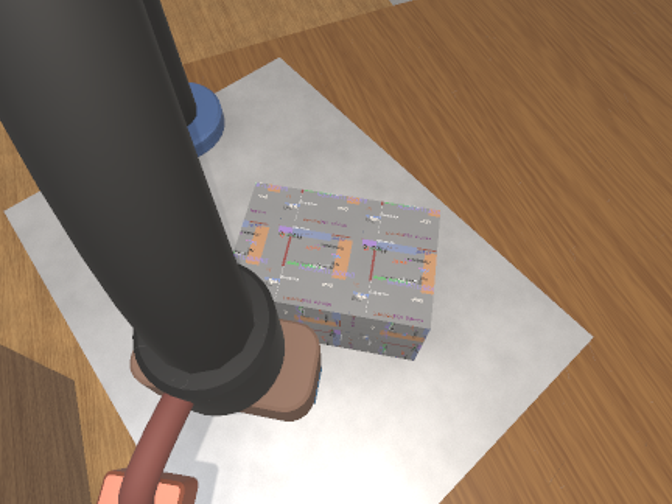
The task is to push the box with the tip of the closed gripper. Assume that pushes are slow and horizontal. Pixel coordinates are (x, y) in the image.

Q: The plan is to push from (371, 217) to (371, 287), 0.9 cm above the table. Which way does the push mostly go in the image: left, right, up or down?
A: down

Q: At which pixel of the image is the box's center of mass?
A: (335, 272)

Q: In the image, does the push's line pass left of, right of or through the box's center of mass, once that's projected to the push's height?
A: Right of it

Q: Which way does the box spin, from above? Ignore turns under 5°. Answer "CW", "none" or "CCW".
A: CW
